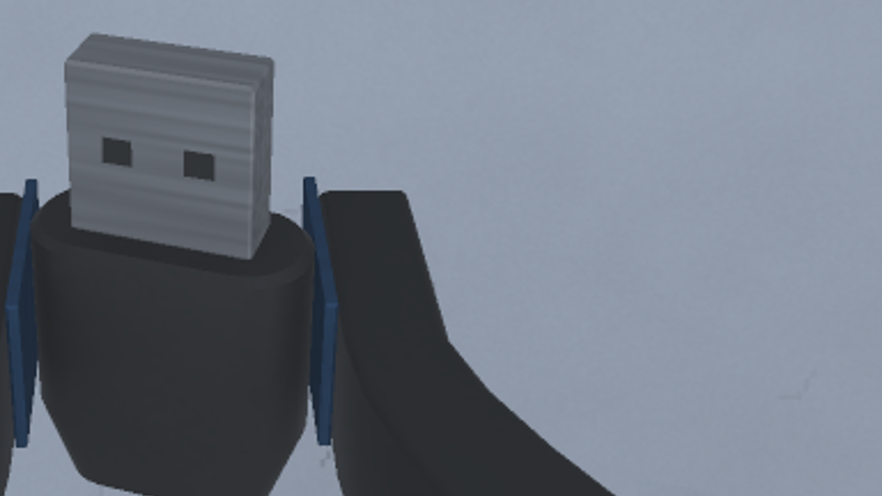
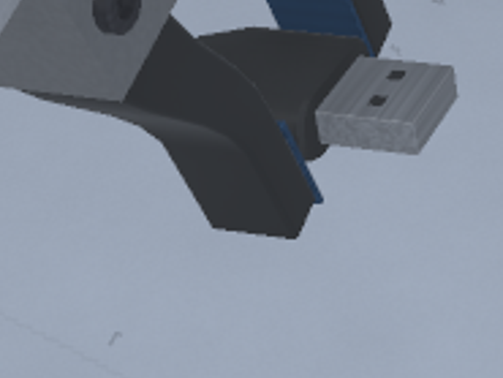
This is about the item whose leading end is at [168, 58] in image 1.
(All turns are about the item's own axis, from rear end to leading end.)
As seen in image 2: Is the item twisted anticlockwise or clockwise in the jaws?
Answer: clockwise
